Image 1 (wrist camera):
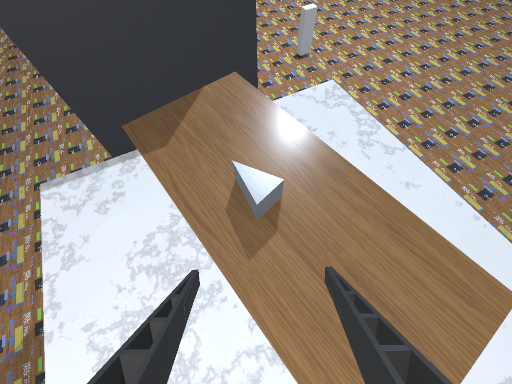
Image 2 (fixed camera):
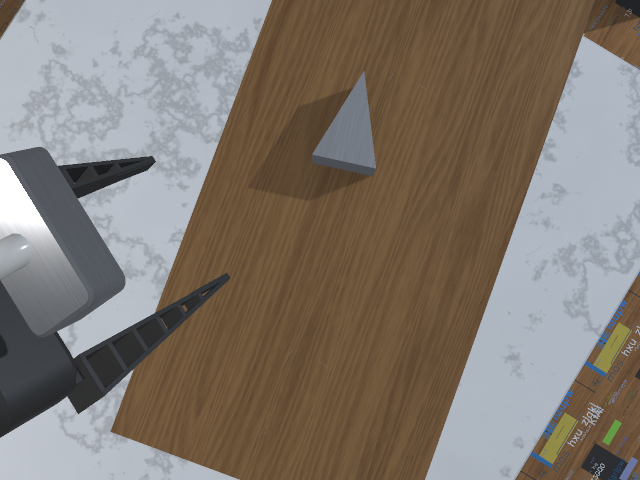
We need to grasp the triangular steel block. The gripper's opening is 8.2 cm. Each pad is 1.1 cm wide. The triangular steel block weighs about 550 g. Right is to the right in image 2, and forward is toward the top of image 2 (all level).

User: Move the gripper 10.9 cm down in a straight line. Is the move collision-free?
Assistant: Yes.
